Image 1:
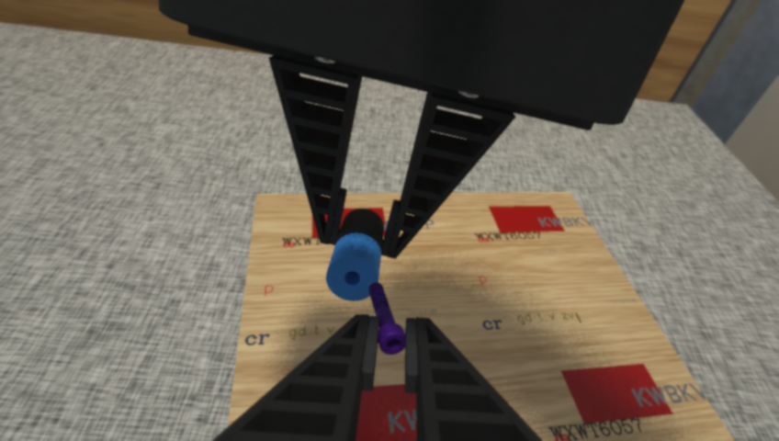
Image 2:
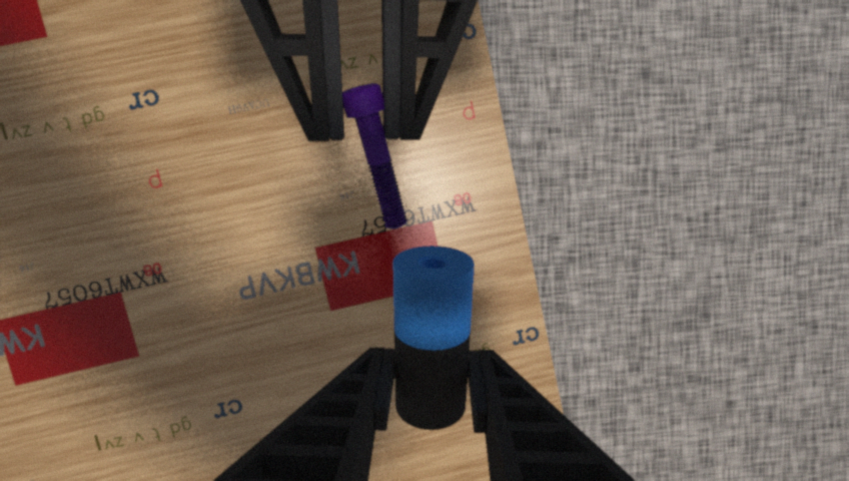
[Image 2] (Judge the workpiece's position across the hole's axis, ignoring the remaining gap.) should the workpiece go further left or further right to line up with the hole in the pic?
further right
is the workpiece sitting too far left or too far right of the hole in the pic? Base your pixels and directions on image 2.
too far left
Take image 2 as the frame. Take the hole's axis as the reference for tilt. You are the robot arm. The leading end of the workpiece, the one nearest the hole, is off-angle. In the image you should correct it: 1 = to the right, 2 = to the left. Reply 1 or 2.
2
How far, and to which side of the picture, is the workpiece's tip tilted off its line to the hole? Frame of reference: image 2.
13.3° to the right
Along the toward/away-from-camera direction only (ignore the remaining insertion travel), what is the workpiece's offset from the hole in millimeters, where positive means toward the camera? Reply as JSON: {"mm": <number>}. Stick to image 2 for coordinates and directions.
{"mm": 4.8}
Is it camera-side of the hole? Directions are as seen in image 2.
Yes.
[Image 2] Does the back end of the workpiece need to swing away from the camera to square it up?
Yes
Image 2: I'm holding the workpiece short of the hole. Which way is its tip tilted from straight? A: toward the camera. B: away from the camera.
B
